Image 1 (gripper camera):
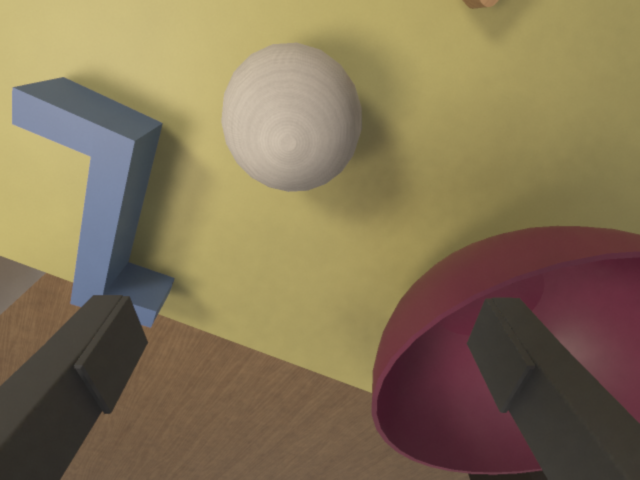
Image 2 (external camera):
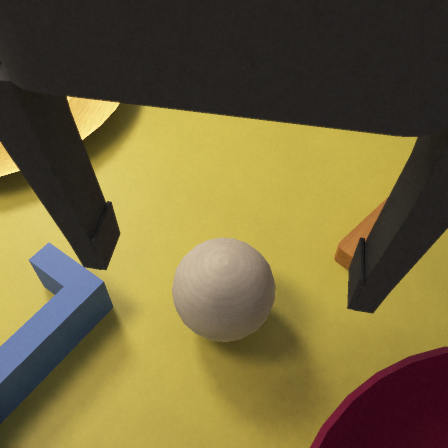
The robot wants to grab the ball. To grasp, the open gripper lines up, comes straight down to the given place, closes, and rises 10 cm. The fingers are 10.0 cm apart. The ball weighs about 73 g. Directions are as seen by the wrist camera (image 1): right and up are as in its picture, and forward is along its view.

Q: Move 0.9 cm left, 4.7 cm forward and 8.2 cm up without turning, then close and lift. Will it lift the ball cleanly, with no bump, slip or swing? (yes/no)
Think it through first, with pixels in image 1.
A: Open fingertips: (179, 107) and (404, 112)
Their height above the table: 2.9 cm
Way in: clear.
The fingers overlap it by 3.2 cm from their tips.
Width at the pads: 6.1 cm
Once gripped, the pads press on it head-on.
Weight: about 73 g
Center of mass: (292, 122), 0.5 cm horizontally from the middle of where it's gripped
The pads can hold that.
Answer: yes

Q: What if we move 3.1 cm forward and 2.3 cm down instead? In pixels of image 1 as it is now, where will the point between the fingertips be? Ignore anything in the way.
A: (312, 358)

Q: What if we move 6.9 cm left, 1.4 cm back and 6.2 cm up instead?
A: (36, 93)

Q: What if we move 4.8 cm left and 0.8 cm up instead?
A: (151, 295)

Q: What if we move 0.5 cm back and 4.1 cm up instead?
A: (309, 179)
